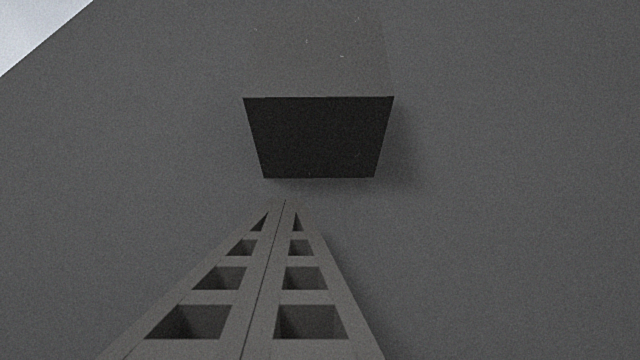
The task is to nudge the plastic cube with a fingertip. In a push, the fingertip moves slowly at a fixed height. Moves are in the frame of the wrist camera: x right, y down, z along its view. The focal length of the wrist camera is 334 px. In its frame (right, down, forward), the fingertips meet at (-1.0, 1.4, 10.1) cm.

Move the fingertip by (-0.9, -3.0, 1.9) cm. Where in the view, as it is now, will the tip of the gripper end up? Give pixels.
(266, 133)

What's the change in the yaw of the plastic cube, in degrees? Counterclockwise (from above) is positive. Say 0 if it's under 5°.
-23

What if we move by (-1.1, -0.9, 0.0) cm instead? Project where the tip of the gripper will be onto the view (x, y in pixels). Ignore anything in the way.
(251, 196)

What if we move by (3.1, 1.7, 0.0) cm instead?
(389, 280)
